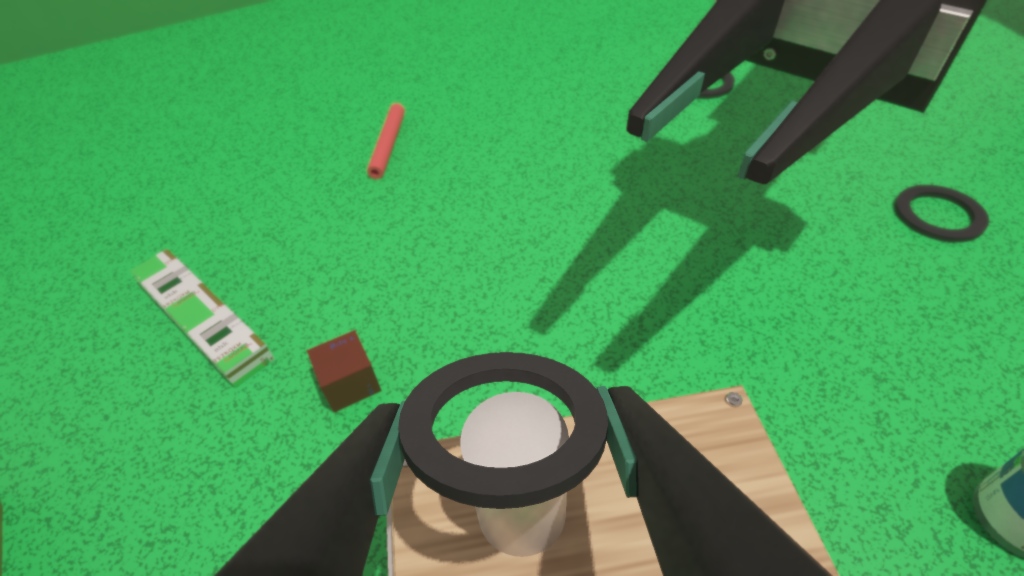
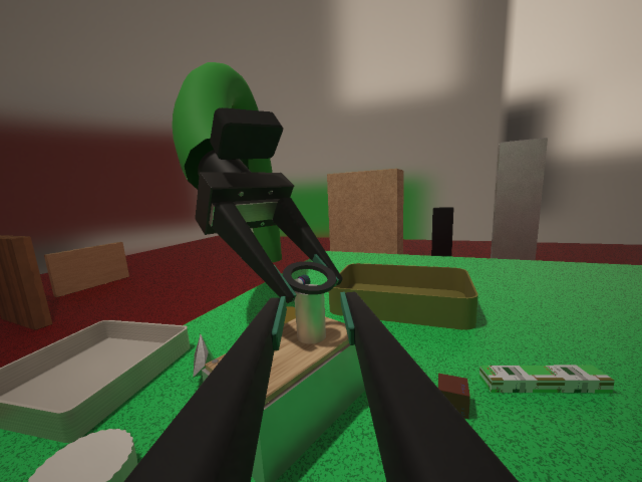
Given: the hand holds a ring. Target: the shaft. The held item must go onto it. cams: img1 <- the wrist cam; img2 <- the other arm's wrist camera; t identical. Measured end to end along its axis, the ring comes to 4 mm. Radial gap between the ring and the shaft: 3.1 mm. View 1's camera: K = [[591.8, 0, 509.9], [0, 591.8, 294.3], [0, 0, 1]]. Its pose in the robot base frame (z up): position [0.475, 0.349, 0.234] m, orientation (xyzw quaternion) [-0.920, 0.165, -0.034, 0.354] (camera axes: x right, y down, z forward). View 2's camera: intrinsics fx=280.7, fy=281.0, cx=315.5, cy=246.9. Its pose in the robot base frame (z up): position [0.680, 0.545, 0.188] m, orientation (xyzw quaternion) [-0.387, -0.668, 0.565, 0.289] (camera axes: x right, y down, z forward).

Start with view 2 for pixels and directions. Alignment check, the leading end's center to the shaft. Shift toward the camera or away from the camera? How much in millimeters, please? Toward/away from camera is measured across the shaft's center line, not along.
2.4 mm toward

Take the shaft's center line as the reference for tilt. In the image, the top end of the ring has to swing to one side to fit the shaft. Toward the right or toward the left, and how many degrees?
Toward the left, 9°

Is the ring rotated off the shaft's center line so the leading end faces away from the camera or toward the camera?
away
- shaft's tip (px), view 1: (514, 438)
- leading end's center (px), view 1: (503, 426)
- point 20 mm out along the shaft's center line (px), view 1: (509, 392)
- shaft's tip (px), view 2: (308, 289)
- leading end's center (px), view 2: (309, 278)
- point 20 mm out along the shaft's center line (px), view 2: (307, 266)
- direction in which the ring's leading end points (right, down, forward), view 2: [-0.12, 0.89, 0.44]
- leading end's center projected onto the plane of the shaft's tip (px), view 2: (309, 288)
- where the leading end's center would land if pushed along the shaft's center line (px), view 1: (505, 444)

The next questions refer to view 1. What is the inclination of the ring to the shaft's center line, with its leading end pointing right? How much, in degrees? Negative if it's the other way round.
-4

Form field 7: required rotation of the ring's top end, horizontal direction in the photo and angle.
Left, 4°
